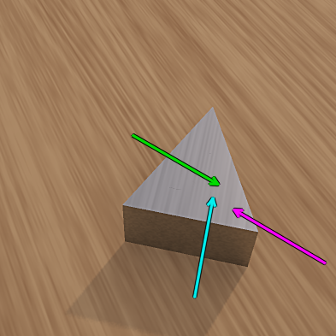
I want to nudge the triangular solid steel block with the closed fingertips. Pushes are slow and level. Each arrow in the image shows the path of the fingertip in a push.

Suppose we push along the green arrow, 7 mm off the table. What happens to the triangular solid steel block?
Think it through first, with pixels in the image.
The push goes from (133, 135) to (217, 184).
In the image, it goes mostly right.
The center of mass is at (195, 196). Projected to the push's height, it's at (194, 201).
The push's line passes above the center of mass.
Pushing right, above the center of mass, turns it clockwise.
Answer: It slides, and turns clockwise by about 55° (seen from above).
